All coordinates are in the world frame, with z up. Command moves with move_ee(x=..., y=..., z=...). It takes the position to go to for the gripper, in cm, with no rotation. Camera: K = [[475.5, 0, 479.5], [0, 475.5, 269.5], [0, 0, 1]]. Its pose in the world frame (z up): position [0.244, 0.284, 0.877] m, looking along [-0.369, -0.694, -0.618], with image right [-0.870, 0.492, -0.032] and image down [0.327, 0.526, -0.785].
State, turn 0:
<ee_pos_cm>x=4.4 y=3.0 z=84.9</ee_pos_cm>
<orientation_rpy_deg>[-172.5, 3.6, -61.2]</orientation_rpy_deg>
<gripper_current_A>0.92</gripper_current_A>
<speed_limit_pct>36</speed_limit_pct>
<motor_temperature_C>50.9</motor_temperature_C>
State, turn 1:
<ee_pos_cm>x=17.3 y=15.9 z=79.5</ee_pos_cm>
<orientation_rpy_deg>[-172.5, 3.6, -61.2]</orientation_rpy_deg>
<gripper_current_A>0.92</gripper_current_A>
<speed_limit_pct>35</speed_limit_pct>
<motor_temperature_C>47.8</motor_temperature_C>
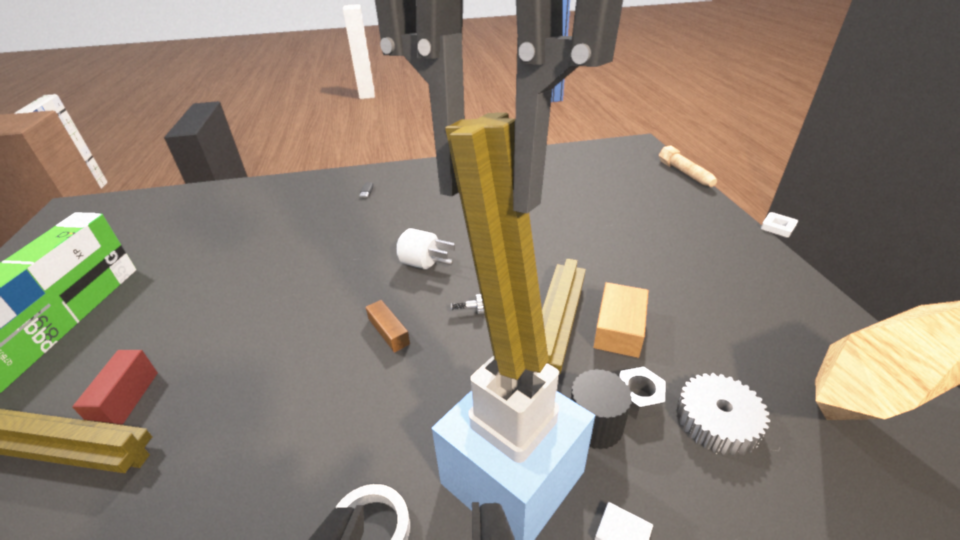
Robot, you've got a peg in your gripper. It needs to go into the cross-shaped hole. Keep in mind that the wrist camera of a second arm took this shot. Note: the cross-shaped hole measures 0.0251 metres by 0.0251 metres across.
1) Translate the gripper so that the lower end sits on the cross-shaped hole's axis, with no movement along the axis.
move_ee(x=17.7, y=16.1, z=79.5)
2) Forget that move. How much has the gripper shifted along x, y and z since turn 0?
x=12.9 y=12.9 z=-5.4
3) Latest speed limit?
35%
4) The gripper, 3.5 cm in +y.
move_ee(x=17.3, y=19.4, z=79.5)
